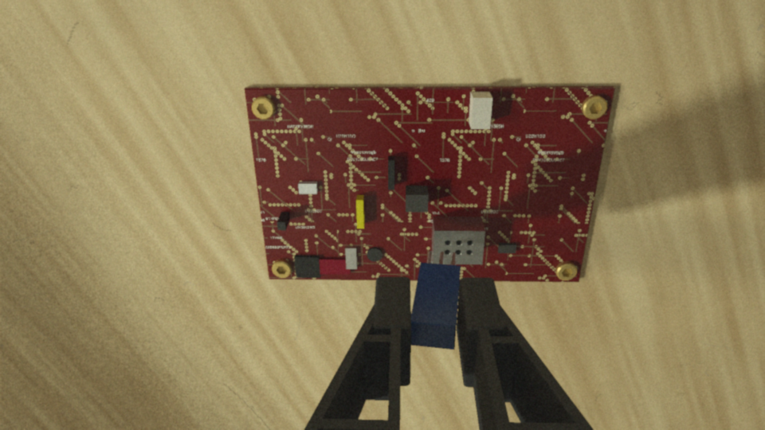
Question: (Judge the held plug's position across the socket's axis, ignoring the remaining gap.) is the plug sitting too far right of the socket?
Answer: no
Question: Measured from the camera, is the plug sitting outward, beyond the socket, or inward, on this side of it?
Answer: Inward
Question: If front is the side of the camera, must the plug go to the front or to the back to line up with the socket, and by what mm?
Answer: To the back, 2.1 mm.
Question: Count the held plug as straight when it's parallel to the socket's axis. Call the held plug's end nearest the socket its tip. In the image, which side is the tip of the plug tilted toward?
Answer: Right
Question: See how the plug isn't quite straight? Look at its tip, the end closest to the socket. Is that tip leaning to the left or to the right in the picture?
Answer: Right
